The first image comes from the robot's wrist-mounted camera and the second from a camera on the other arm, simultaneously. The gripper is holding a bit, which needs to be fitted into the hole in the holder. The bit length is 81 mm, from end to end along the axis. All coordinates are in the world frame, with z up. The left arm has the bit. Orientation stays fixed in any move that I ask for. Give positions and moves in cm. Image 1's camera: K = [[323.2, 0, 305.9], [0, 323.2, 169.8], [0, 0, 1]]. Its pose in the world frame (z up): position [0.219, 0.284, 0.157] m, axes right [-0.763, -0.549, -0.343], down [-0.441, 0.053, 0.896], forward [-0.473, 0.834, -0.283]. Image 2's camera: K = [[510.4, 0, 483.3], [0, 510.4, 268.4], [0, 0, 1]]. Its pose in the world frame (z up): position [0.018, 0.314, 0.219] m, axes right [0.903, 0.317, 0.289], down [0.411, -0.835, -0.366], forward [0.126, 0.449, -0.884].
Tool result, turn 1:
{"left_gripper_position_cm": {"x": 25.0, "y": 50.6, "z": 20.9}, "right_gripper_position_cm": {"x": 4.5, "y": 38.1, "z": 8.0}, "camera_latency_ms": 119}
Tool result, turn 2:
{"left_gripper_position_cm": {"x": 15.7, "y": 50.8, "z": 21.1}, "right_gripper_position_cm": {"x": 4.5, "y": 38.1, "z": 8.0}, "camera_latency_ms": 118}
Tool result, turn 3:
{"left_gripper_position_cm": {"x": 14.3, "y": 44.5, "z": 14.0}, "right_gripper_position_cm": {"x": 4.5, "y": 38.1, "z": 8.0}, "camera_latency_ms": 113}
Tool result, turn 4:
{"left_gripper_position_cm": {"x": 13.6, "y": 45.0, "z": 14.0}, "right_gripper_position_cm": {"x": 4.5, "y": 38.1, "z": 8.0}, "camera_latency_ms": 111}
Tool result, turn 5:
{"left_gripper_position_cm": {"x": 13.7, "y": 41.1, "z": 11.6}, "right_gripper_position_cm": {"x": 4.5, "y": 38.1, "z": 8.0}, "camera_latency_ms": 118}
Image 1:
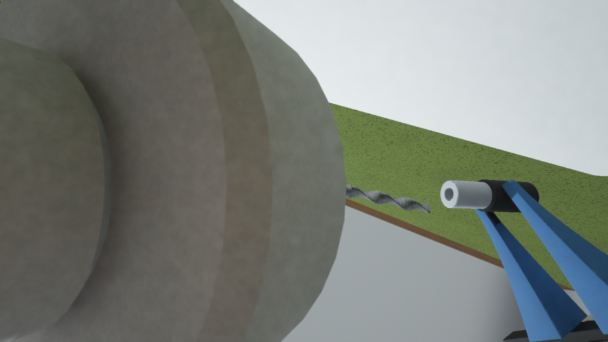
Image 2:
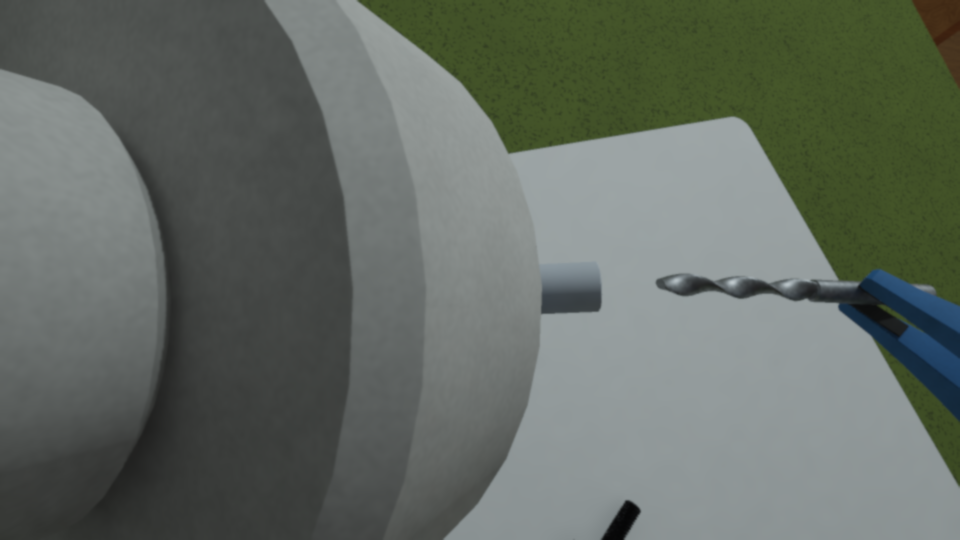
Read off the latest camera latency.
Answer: 118 ms
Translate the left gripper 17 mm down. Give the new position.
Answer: {"x": 13.7, "y": 41.1, "z": 9.9}
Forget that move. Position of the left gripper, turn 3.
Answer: {"x": 14.3, "y": 44.5, "z": 14.0}
